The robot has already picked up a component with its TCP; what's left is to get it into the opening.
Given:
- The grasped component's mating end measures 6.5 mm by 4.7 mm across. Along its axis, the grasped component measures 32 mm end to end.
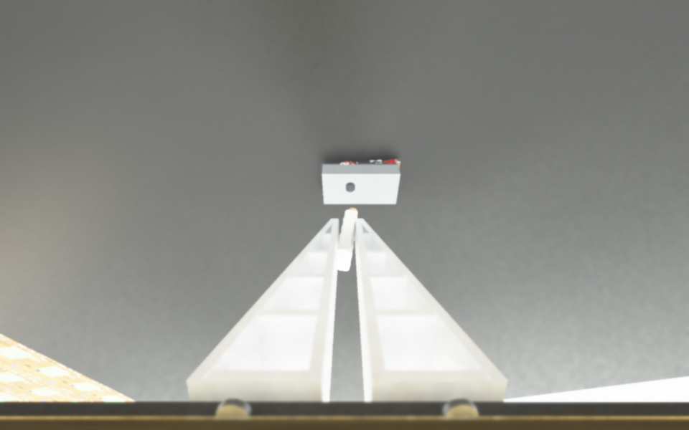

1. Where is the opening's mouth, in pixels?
(350,187)
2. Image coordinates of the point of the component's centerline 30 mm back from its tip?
(343,256)
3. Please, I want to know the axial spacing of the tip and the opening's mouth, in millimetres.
20 mm
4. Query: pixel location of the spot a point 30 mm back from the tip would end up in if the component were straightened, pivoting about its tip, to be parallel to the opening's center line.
(353,257)
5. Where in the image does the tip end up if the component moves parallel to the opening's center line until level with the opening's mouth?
(352,188)
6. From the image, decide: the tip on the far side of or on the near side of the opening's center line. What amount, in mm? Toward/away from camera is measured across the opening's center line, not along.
far side, 1 mm
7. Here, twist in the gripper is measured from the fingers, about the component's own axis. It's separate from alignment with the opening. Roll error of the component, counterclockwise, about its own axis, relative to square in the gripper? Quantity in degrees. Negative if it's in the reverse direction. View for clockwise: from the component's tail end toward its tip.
-1
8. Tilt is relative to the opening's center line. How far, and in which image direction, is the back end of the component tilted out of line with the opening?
9° to the left
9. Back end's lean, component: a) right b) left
b
